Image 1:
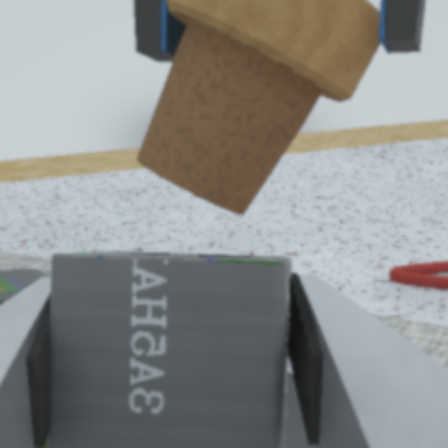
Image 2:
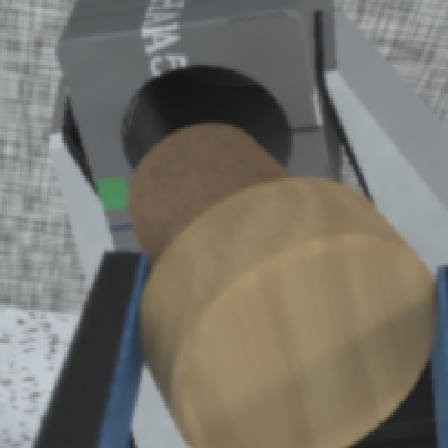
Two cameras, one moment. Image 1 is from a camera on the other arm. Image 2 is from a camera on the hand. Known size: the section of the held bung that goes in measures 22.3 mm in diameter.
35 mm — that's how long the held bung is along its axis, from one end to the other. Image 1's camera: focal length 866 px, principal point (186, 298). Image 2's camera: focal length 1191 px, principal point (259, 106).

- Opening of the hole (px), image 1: (189, 255)
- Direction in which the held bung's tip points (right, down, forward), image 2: [-0.39, -0.47, 0.79]
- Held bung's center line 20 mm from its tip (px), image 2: (259, 281)
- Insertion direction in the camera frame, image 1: [-0.03, 1.00, 0.07]
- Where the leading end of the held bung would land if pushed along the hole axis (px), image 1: (188, 255)
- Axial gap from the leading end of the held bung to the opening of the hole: 10.6 mm
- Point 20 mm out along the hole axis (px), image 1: (193, 126)
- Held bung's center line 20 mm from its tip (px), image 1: (250, 69)
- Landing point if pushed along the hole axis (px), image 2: (205, 142)
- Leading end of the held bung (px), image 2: (197, 188)
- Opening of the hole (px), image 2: (206, 140)
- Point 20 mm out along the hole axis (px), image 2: (189, 230)
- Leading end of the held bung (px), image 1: (190, 187)
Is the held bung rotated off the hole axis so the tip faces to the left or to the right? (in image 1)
Left
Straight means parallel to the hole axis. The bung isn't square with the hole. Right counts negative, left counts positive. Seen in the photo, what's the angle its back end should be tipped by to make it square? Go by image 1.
25°
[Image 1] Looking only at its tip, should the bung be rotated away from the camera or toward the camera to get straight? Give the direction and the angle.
Toward the camera, 9°
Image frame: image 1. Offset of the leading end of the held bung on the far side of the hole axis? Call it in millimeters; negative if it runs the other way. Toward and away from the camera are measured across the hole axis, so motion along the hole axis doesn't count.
-0.4
